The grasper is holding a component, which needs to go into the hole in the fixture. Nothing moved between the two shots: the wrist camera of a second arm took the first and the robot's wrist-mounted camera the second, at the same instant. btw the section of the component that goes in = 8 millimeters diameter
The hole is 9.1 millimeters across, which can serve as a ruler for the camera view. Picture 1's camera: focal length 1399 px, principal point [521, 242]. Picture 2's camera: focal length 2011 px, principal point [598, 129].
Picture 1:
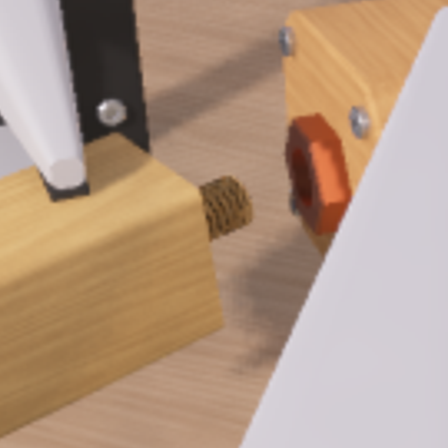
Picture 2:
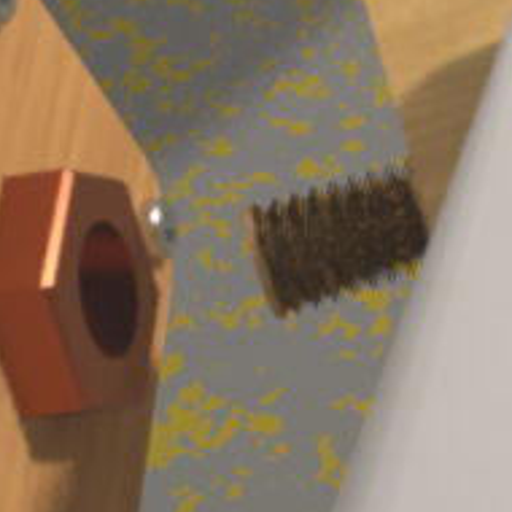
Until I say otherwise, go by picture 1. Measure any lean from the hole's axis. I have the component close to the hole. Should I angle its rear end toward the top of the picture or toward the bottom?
Top

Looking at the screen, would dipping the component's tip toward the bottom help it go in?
Yes

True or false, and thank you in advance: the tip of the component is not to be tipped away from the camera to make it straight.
True

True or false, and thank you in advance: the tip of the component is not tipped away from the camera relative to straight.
False

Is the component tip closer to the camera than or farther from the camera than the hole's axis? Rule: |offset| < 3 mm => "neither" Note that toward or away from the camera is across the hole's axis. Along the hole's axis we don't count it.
neither
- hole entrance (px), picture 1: [302, 177]
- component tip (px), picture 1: [239, 199]
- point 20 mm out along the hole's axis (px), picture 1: [166, 203]
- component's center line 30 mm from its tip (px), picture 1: [45, 284]
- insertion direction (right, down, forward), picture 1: [0.89, -0.20, 0.40]
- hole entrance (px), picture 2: [109, 290]
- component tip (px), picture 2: [260, 263]
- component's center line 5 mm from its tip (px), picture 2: [335, 240]
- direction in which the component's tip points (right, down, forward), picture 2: [-0.95, 0.30, -0.07]
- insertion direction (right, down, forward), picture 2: [-0.98, 0.13, 0.17]
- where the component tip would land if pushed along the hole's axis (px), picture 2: [117, 281]
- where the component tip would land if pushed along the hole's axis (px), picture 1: [305, 186]

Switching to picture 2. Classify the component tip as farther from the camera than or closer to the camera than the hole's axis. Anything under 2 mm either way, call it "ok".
ok

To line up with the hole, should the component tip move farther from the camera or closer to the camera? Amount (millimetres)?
closer, 1.4 mm
